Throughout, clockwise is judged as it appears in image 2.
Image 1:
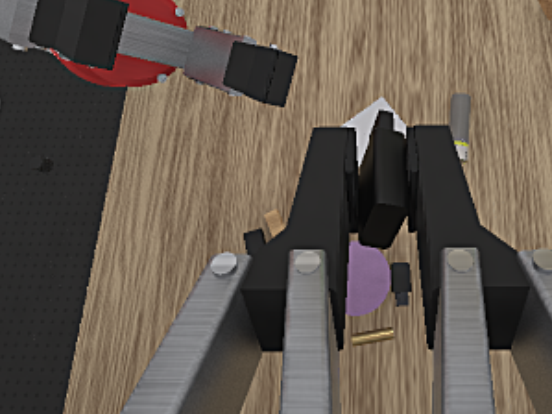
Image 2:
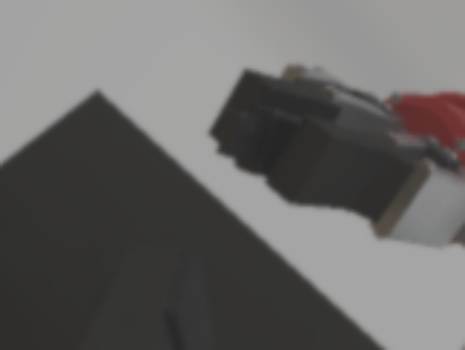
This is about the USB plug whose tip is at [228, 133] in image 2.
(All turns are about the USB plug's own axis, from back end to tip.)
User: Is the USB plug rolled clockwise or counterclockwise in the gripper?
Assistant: counterclockwise
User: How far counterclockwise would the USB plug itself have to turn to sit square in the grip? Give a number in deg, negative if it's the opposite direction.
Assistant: -17
